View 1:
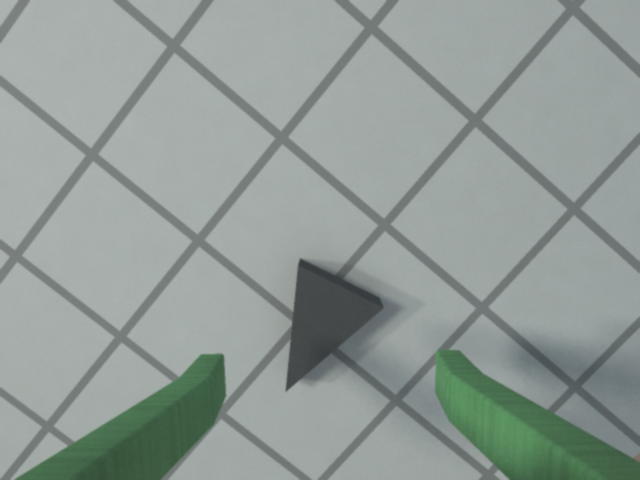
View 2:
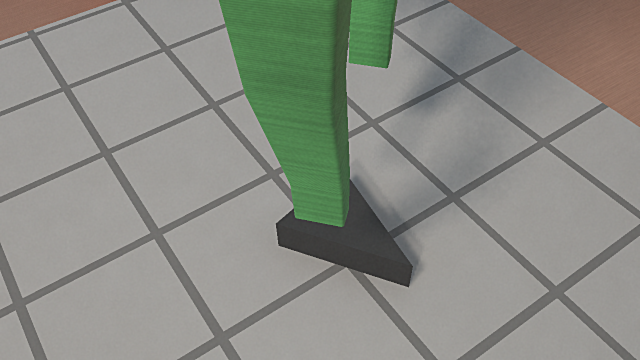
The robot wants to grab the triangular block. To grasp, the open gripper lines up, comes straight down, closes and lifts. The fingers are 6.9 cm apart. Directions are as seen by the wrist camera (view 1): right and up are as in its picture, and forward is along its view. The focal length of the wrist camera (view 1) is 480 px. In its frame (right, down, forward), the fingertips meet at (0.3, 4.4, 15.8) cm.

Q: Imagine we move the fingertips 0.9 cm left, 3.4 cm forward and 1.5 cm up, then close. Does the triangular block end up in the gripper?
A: No.

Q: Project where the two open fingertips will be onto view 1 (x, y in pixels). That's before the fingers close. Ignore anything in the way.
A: (219, 314) and (392, 311)

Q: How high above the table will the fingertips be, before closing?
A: 2.9 cm
